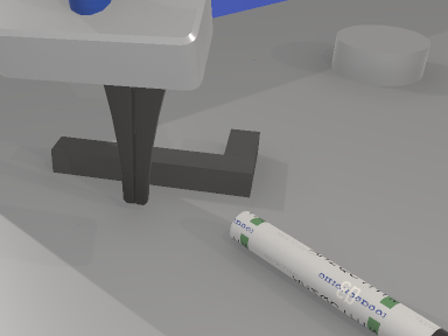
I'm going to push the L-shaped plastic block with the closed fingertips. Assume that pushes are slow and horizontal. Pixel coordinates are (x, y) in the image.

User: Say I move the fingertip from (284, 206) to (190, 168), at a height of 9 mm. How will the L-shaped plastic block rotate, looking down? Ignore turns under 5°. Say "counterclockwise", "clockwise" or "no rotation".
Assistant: counterclockwise
